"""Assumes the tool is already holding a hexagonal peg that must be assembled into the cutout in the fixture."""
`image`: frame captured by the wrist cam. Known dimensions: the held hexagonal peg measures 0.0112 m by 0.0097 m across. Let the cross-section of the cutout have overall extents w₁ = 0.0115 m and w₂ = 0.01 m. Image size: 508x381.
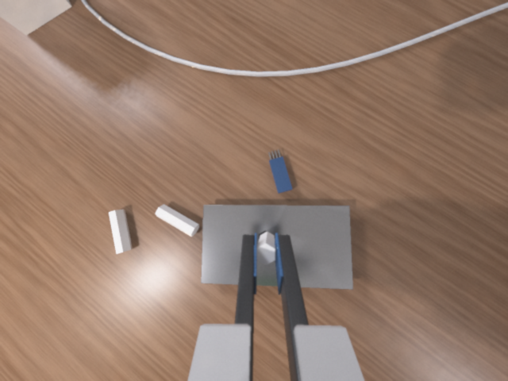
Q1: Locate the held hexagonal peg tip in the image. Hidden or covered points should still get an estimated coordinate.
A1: [267, 239]
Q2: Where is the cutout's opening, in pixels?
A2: [265, 238]
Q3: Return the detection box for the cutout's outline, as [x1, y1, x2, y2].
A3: [258, 230, 272, 245]
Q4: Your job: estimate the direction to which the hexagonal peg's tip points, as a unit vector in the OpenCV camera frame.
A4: [0.10, 0.05, 0.99]
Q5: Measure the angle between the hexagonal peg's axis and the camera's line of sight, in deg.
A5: 13°
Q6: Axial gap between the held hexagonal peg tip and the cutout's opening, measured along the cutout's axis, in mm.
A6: Hard to tell when looking along the axis: roughly 0 to 13 mm. A side view would settle it.
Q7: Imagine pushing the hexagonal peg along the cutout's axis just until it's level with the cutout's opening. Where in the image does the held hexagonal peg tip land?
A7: [267, 238]
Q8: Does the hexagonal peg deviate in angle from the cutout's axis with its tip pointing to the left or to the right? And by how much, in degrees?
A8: Right, 2°
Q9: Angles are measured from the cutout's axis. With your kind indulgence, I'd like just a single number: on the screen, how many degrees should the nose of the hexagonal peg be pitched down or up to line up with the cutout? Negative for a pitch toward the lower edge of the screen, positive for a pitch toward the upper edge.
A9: -2°
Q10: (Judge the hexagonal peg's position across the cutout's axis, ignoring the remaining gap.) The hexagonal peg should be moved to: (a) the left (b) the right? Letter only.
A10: a
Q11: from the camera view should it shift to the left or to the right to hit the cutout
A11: to the left
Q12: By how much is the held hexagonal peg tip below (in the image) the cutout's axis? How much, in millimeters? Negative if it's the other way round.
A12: -0.1
